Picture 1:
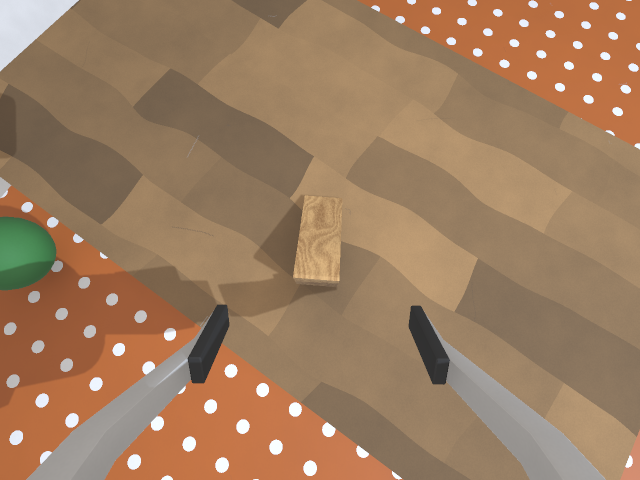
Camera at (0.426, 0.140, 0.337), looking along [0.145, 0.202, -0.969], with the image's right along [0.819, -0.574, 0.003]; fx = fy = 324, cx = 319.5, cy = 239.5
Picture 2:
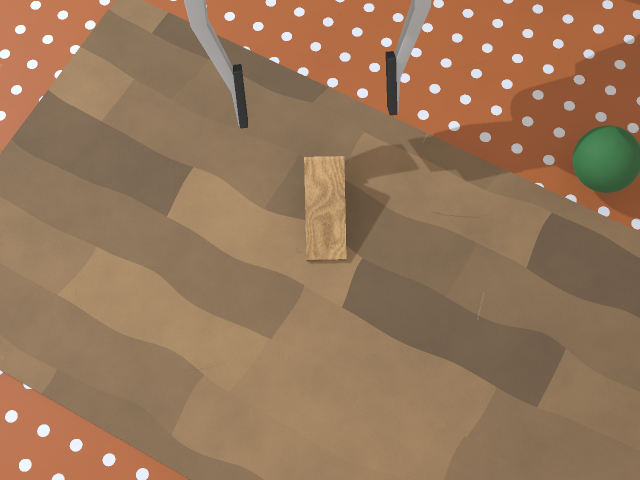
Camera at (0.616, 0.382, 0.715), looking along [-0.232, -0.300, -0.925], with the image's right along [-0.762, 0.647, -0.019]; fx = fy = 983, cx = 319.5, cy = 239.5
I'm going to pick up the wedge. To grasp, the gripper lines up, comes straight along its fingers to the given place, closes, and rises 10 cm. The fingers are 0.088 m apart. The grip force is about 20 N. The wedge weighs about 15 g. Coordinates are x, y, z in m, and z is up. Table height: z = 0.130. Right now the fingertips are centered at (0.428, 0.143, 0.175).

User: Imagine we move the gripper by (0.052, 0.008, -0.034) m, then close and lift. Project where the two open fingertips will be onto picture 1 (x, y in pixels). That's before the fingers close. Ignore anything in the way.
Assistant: (309, 256) and (452, 257)

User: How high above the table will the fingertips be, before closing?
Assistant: 0.011 m

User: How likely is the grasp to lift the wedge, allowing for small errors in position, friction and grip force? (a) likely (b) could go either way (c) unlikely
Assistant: c
